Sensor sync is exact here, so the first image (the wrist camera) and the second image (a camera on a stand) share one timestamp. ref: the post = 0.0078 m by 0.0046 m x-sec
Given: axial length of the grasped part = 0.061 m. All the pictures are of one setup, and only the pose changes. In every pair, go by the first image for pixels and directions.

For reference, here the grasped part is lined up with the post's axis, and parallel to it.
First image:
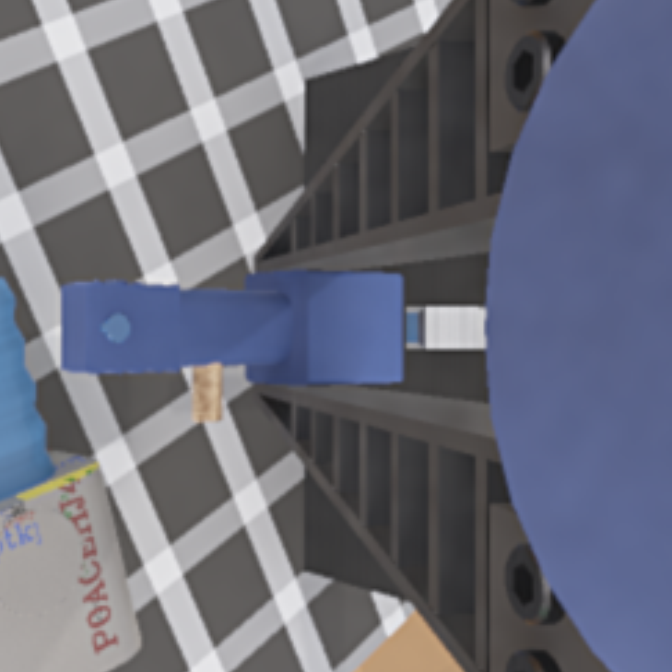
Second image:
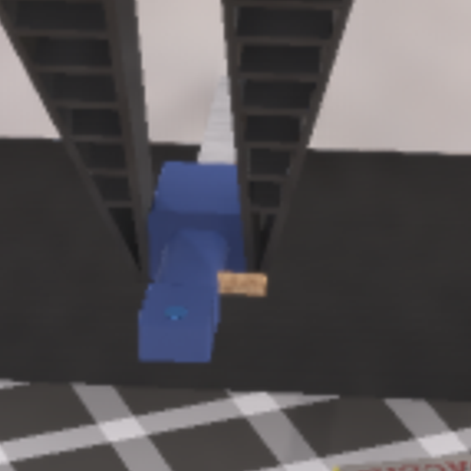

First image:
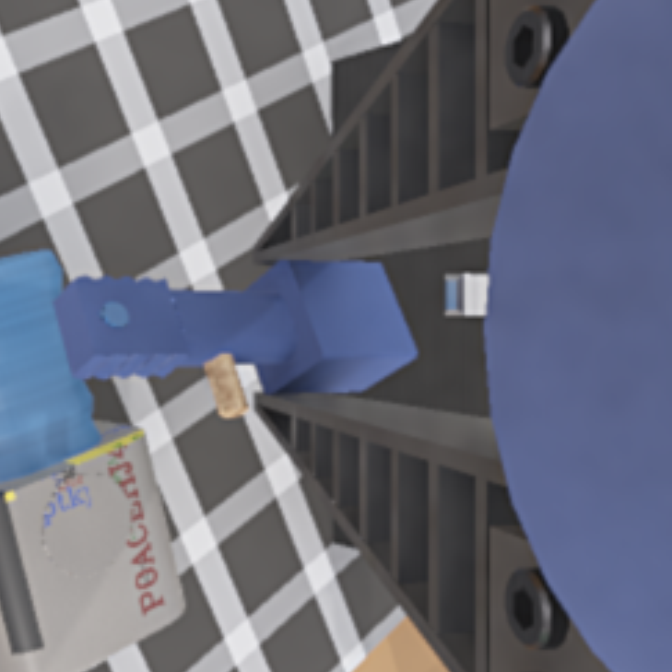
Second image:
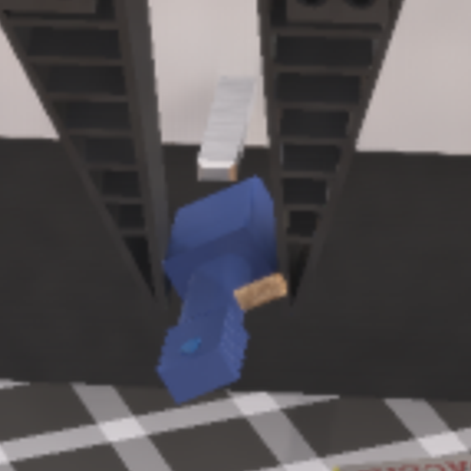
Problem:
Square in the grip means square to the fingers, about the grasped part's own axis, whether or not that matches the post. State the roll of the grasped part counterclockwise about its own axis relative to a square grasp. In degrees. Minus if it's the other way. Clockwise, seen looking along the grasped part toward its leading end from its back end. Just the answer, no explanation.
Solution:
27.5
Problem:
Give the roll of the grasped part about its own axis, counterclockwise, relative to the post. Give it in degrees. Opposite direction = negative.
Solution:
27.5
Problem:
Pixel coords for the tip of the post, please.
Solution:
[451, 295]

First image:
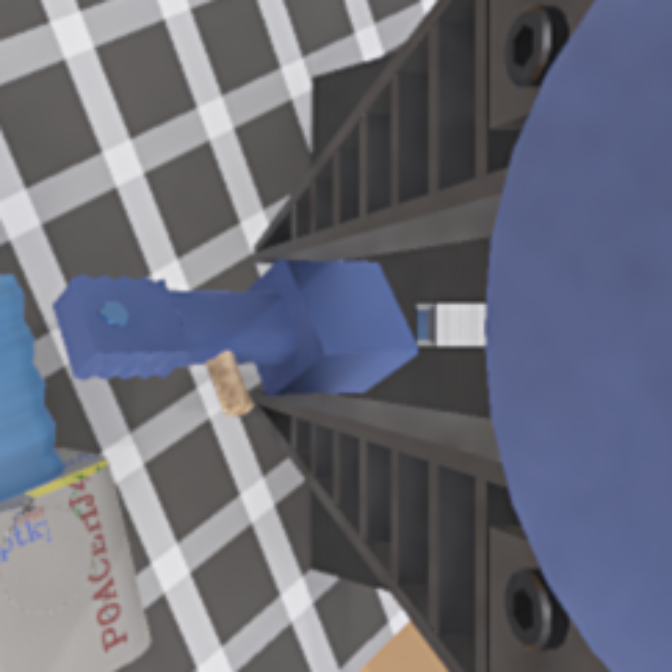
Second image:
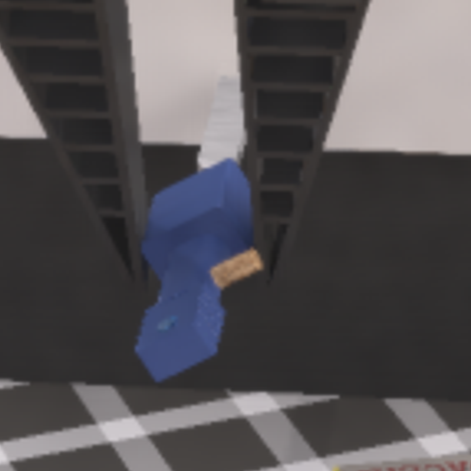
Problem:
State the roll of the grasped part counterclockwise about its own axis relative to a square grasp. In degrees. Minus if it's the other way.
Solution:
30.8
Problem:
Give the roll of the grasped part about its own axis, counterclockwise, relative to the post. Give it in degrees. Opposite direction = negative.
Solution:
30.8
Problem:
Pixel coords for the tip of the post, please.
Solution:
[422, 324]

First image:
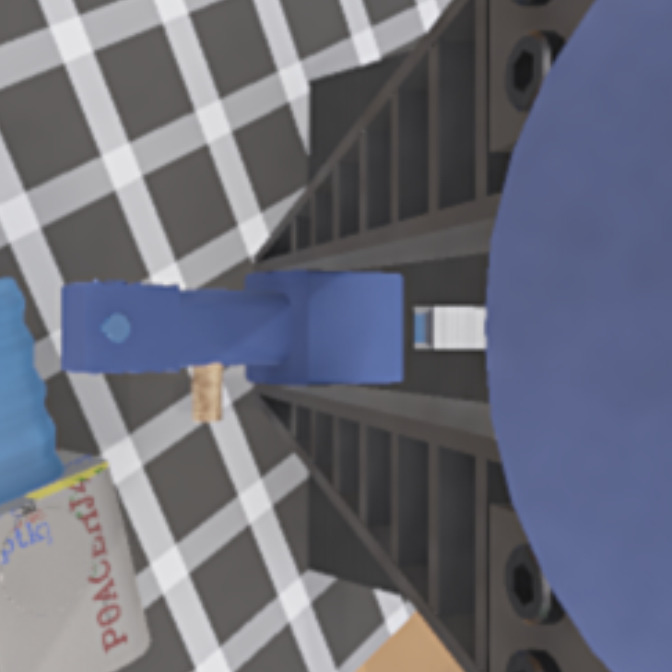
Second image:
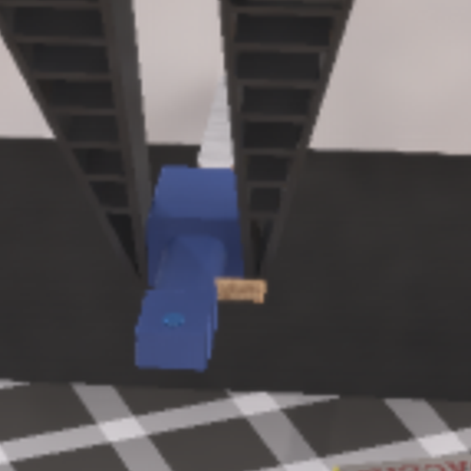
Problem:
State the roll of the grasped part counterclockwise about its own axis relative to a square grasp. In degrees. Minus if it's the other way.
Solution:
0.0
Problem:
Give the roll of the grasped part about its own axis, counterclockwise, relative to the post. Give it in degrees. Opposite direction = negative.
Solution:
0.0
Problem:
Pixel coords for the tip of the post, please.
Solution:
[419, 327]

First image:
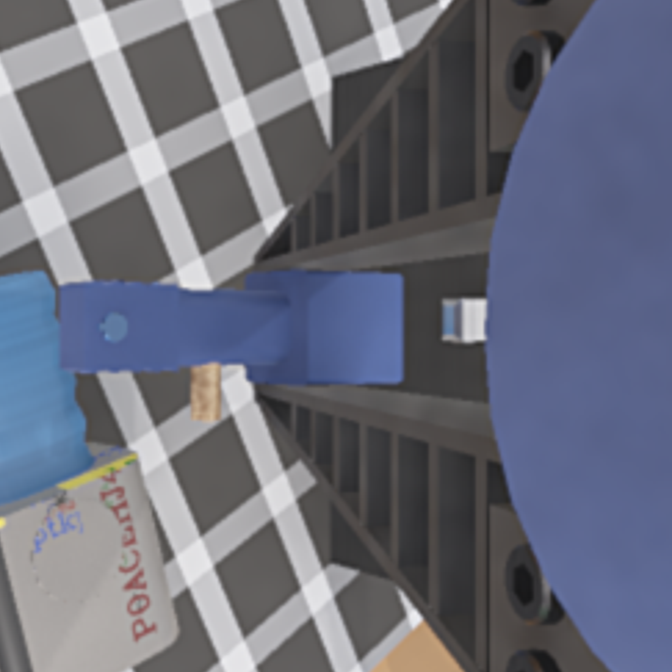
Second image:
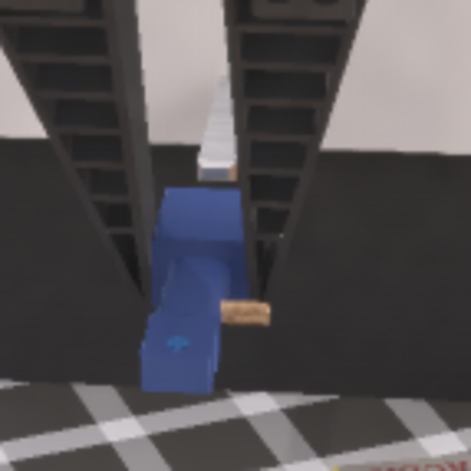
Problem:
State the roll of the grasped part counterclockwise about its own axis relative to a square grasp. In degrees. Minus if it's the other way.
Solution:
0.0
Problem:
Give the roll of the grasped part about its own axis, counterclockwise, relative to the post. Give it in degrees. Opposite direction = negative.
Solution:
0.0
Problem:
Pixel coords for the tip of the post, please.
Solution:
[448, 320]
